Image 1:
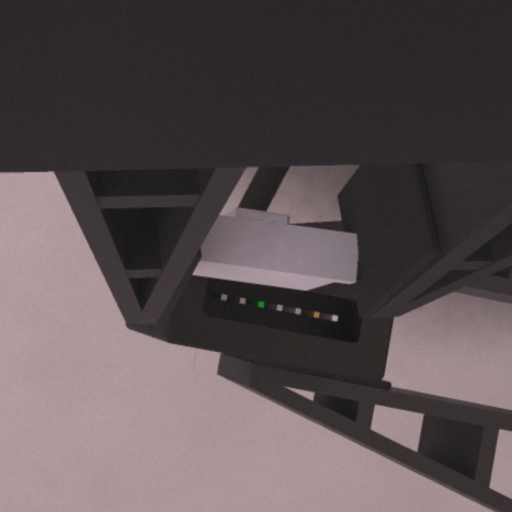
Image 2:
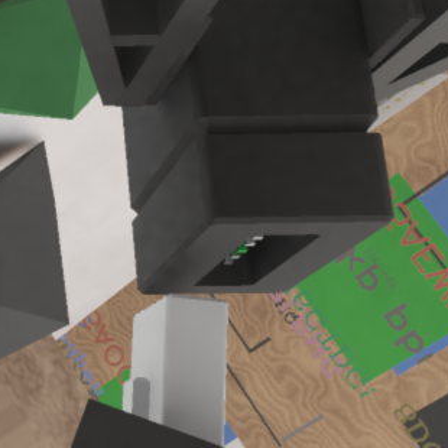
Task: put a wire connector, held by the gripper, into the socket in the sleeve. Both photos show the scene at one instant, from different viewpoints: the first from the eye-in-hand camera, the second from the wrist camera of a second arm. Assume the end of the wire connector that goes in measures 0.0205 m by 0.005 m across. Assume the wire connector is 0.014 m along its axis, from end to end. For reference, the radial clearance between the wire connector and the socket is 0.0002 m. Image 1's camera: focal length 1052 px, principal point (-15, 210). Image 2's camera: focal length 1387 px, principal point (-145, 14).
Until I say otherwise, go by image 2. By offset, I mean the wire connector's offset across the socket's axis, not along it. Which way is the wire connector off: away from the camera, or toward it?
away

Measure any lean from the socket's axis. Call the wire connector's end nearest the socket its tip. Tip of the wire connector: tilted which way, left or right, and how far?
8° to the right

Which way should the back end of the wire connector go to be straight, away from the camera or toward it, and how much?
Toward the camera, 3 degrees.

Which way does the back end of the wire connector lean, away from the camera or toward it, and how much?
Away from the camera, 3 degrees.

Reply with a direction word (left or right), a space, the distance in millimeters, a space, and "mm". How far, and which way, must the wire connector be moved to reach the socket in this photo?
right 6.6 mm

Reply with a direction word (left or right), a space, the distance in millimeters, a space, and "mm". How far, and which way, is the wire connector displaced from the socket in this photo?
left 6.6 mm

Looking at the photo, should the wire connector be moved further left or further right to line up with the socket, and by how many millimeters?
Further right, 6.6 mm
